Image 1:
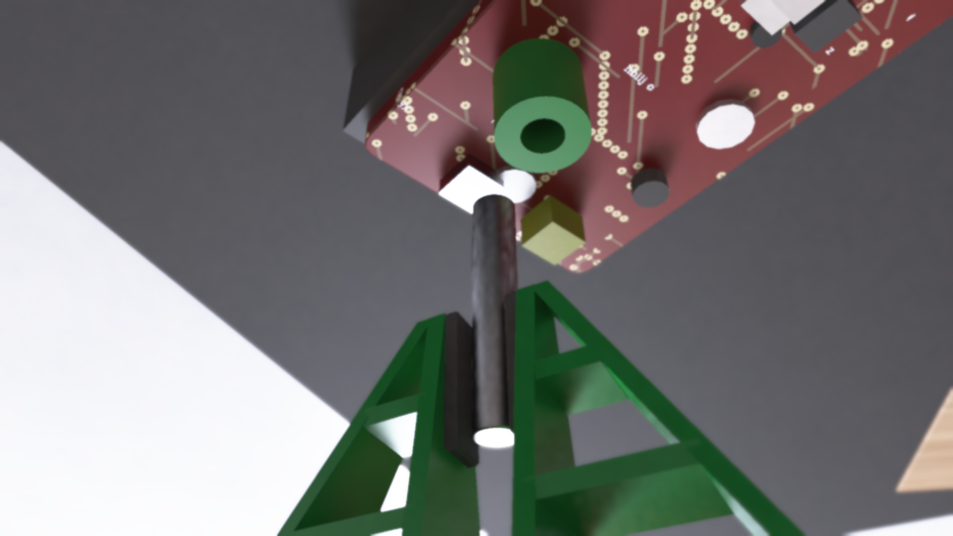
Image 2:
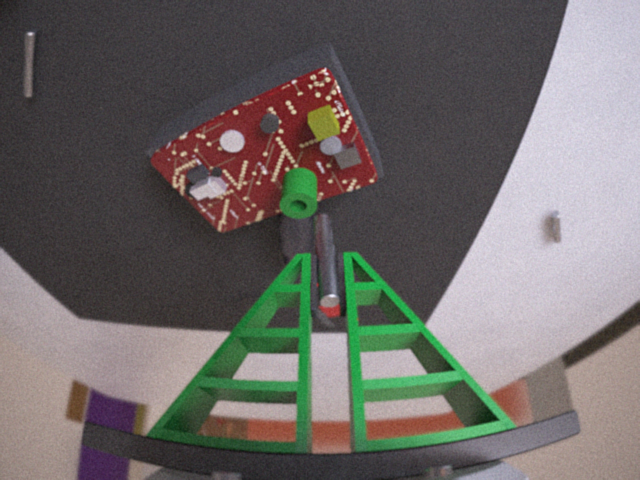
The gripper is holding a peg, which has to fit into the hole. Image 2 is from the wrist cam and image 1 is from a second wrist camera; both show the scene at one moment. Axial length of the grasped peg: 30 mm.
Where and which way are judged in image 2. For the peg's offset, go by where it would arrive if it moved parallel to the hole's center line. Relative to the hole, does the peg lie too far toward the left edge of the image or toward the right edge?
It lies too far toward the right edge.
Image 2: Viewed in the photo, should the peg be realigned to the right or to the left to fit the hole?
Left
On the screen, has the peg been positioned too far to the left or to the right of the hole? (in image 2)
It has been positioned too far to the right.
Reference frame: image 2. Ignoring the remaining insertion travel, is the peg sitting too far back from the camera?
No.
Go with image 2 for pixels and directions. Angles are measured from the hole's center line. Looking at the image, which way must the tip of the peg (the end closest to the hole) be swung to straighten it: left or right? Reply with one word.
right
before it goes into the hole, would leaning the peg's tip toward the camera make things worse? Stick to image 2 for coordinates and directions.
no
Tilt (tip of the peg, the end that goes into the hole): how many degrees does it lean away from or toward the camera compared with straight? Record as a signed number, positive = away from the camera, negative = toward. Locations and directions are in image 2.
7°
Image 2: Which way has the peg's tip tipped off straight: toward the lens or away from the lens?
Away from the lens, by 7°.
